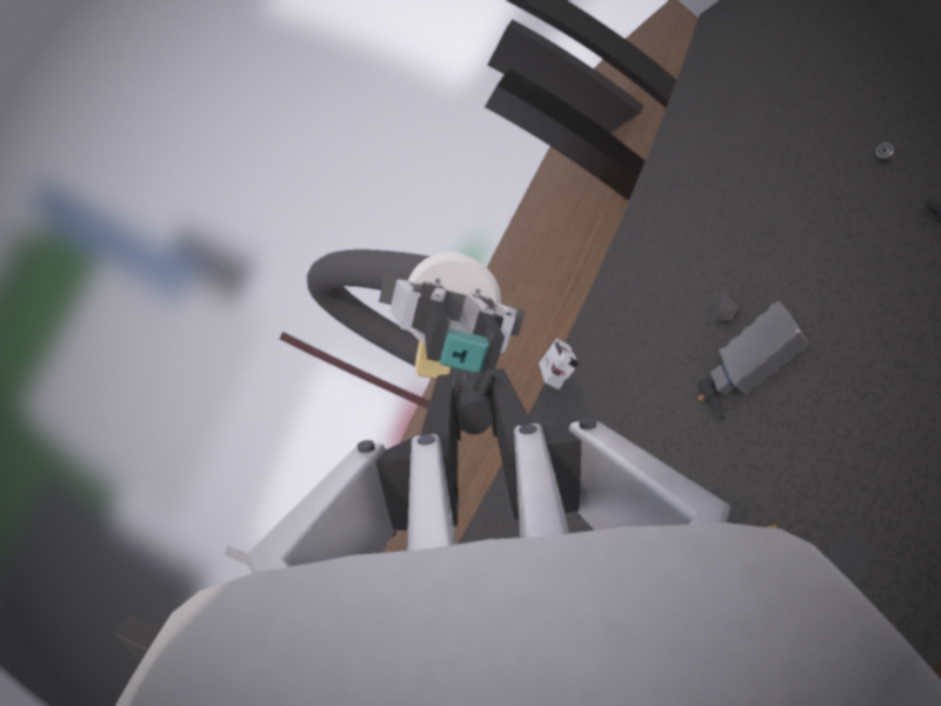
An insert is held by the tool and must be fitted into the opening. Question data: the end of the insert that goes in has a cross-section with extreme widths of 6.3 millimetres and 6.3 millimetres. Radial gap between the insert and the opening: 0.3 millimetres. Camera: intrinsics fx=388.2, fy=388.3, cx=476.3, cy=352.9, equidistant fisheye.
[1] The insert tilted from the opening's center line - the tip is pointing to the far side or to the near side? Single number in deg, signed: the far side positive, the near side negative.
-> 2

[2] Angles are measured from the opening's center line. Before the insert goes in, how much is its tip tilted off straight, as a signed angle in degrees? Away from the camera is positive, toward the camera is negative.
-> +2°

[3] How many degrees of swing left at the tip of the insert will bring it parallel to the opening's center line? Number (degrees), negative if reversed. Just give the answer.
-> 0

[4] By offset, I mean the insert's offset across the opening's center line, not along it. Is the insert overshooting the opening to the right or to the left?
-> right

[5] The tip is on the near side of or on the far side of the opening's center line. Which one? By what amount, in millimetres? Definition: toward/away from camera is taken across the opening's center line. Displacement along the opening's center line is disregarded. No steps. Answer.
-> far side, 1.6 mm
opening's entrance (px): [459, 356]
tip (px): [470, 375]
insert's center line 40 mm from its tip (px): [474, 410]
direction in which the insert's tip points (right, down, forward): [-0.05, -0.25, 0.97]
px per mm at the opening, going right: 2.0
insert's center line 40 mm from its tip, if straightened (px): [475, 414]
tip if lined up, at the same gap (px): [460, 372]
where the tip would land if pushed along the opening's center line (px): [468, 358]
